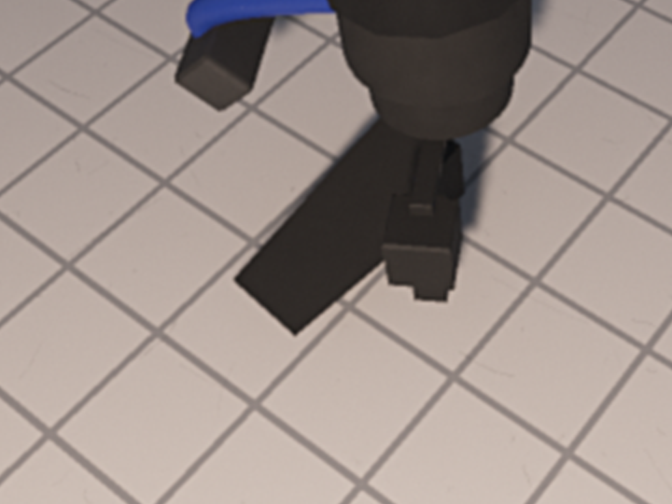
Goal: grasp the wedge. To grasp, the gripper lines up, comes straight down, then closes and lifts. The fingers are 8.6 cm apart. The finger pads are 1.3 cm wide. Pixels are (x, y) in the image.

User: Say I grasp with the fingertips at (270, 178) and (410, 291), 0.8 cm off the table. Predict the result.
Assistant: It's held firmly, and lifts cleanly.
